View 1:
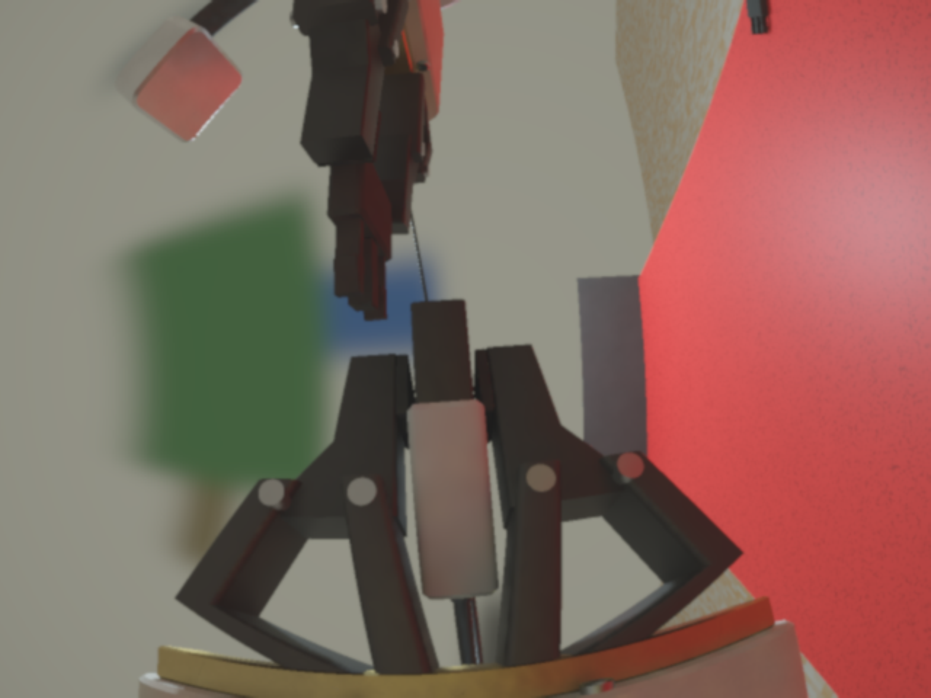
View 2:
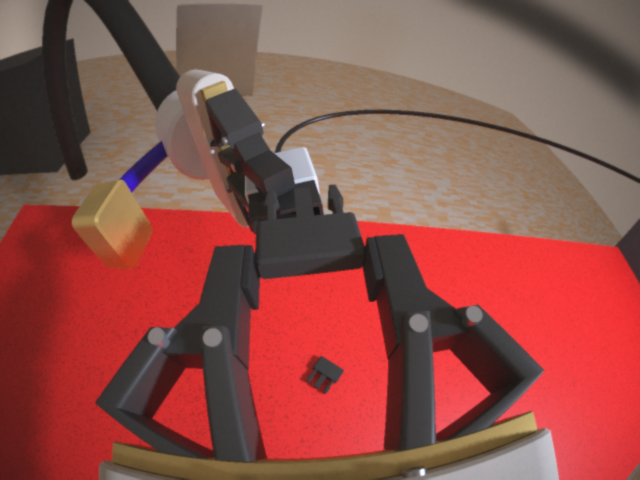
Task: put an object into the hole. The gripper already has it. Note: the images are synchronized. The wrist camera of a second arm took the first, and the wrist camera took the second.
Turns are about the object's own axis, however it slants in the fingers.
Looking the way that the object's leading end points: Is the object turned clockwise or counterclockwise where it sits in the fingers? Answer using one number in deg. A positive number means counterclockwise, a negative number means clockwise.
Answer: 0
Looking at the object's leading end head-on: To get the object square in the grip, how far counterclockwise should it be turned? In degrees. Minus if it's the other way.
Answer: 0
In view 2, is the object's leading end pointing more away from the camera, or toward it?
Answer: away
